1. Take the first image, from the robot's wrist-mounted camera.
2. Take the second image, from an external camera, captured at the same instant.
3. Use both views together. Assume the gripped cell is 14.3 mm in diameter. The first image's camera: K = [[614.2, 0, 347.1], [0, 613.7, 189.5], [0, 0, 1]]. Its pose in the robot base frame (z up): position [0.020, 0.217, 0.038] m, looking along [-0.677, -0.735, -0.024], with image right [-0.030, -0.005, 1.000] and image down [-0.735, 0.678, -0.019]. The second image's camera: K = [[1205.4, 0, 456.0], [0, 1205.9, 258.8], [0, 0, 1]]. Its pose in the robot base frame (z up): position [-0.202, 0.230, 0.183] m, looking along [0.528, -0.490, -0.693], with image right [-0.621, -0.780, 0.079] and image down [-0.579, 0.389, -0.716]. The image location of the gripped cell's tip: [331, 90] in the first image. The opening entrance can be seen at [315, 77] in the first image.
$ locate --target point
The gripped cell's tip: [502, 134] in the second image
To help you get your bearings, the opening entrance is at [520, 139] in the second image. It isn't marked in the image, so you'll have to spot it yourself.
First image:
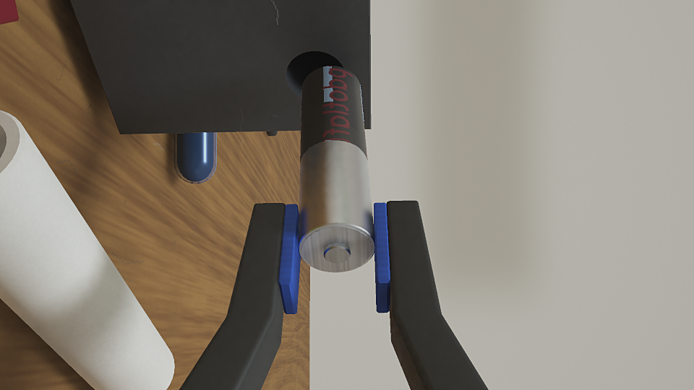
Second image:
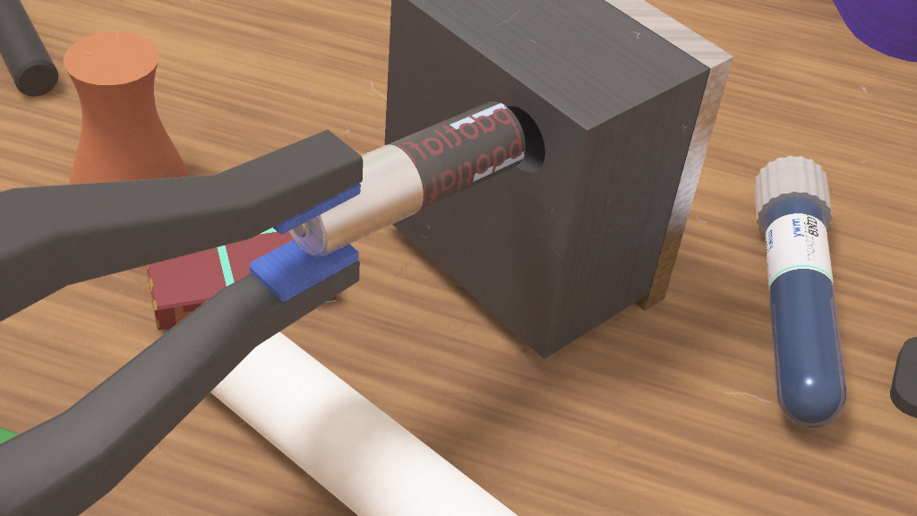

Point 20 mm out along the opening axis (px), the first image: [312, 127]
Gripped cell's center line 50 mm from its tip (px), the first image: [337, 250]
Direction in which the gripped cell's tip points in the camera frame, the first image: [-0.04, -0.70, 0.71]
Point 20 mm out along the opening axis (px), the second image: [447, 175]
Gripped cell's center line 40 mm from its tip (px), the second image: [346, 203]
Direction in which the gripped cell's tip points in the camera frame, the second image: [0.75, -0.38, 0.54]
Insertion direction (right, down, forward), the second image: [0.76, -0.41, 0.51]
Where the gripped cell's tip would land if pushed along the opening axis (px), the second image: [522, 124]
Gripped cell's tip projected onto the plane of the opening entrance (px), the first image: [331, 76]
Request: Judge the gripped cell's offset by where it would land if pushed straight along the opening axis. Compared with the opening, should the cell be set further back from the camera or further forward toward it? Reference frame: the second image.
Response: Further back
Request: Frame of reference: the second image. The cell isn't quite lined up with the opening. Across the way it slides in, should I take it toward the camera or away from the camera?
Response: away
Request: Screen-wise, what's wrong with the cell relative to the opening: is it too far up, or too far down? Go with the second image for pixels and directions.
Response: It's too far up on the screen.
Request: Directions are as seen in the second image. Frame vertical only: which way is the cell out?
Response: Toward the top
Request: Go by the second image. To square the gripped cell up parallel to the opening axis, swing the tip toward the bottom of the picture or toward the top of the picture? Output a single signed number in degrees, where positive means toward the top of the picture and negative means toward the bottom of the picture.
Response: 1
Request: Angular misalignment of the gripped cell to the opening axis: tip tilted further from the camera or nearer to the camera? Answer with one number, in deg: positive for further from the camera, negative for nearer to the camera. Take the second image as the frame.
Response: 2
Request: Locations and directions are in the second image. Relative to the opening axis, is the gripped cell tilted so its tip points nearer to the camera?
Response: No
